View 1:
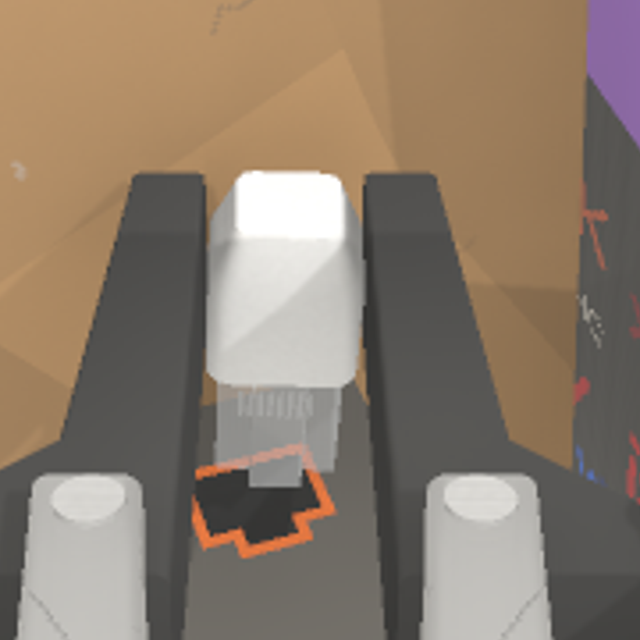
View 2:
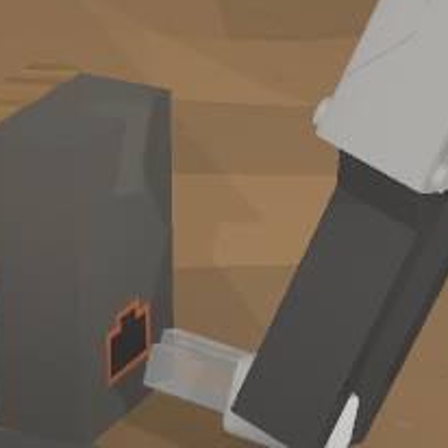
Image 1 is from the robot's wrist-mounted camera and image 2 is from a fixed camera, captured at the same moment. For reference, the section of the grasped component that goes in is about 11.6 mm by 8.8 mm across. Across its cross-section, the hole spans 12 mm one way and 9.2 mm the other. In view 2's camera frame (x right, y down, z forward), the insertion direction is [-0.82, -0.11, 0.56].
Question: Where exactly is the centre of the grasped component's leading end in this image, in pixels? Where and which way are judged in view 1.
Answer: (274, 445)
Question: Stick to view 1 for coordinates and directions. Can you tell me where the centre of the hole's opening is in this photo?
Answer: (255, 494)
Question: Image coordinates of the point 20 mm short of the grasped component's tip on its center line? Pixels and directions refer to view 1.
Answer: (283, 303)
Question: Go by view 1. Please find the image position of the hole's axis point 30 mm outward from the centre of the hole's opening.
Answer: (276, 304)
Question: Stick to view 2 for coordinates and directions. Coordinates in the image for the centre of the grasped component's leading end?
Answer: (161, 361)
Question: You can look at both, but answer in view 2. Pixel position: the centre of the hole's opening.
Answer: (128, 344)
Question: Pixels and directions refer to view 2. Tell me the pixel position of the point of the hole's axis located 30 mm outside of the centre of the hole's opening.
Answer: (294, 387)
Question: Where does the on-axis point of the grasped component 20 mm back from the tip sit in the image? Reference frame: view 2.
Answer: (273, 400)
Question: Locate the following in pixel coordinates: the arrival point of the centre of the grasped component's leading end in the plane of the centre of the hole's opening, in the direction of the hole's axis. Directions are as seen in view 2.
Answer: (123, 351)
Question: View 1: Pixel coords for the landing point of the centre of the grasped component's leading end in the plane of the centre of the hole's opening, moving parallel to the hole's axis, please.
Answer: (269, 485)
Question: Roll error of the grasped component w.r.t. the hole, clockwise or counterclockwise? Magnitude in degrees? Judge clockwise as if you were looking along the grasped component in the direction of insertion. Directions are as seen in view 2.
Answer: 20° clockwise
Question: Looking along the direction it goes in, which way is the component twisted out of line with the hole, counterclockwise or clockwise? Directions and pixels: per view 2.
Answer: It's twisted 20° clockwise out of line.
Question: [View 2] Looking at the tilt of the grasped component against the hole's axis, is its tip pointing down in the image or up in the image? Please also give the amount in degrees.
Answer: 4° up
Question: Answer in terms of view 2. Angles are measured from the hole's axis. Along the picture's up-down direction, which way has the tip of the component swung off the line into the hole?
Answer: Upward
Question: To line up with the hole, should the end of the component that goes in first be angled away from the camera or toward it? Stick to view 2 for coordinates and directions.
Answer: away
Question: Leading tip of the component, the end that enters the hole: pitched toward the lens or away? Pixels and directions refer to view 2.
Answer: Toward the lens
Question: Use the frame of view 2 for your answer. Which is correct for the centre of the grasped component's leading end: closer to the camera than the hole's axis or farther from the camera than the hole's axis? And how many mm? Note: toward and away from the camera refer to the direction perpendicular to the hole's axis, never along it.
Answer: 1 mm closer
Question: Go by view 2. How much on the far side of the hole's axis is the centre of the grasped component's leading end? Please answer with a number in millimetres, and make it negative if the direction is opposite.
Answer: -1
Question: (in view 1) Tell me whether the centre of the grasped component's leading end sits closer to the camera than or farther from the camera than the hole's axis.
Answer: farther
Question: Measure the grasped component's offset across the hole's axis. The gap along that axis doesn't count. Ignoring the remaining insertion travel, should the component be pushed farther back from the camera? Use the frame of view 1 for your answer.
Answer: No.
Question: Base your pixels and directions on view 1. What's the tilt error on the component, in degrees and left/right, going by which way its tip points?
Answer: 2° right
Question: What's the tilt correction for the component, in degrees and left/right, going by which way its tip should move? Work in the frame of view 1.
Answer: 2° left
